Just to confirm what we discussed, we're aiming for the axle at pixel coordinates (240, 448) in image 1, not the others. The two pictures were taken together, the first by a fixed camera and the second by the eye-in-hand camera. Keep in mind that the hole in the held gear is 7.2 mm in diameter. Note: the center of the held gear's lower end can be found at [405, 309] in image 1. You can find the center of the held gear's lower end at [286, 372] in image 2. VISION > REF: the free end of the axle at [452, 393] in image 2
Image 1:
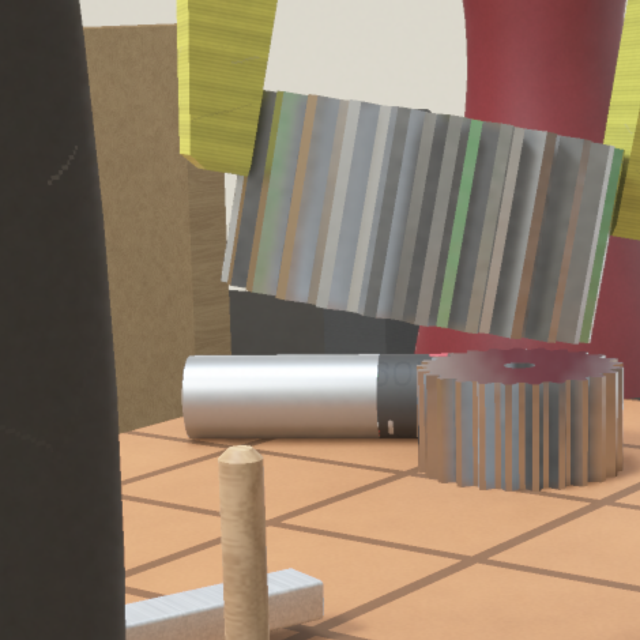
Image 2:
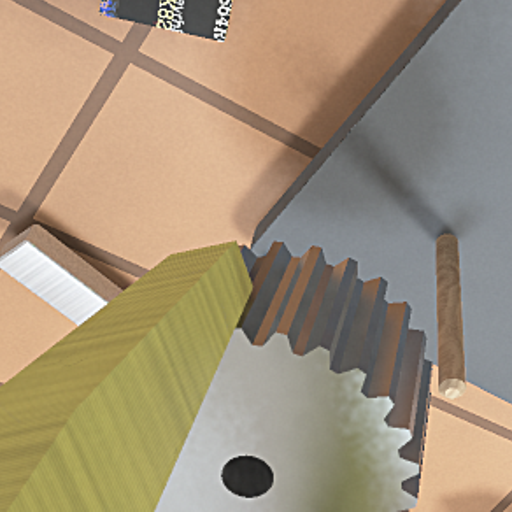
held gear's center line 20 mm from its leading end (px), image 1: [431, 151]
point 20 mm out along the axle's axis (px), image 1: [233, 273]
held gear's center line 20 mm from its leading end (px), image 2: [254, 457]
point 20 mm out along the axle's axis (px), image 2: [455, 485]
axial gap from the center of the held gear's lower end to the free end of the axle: 11.4 mm
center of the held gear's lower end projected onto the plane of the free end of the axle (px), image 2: [295, 322]
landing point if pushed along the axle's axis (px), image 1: [406, 398]

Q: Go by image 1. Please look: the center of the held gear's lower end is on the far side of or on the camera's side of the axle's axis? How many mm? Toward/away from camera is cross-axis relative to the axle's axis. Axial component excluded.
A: far side, 26.2 mm

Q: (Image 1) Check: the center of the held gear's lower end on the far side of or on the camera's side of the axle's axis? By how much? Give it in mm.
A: far side, 26.2 mm

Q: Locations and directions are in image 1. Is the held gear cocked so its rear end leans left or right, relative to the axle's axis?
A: right

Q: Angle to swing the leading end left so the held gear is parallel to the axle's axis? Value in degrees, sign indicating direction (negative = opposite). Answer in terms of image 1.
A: -11

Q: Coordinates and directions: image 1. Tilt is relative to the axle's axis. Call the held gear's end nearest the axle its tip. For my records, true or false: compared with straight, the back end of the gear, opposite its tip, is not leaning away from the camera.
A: False

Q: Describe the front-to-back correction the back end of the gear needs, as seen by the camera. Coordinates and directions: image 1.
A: Leaning toward the camera
